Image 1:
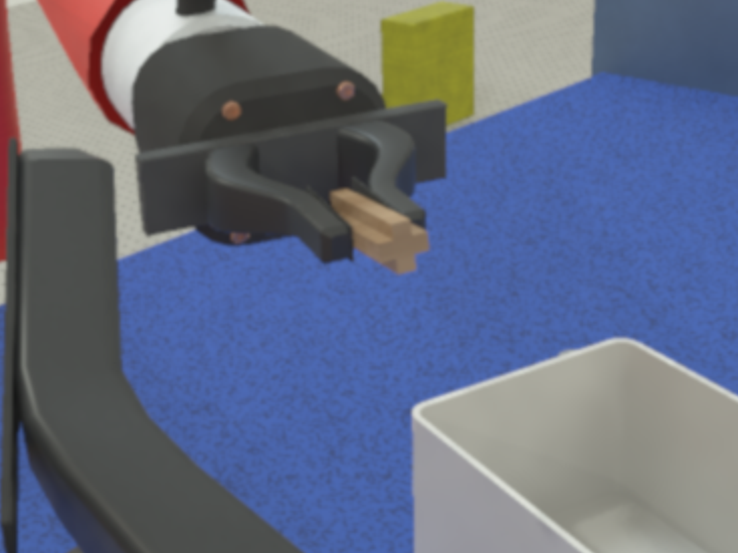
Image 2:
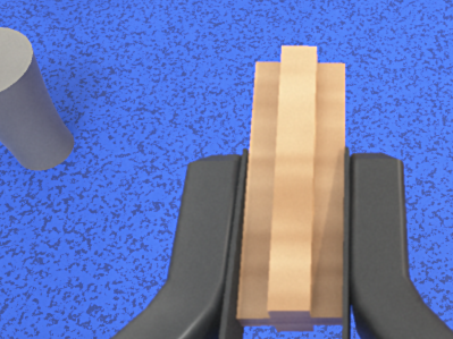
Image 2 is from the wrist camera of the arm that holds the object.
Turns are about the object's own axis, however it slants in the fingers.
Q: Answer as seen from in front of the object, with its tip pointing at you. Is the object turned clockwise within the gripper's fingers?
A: No
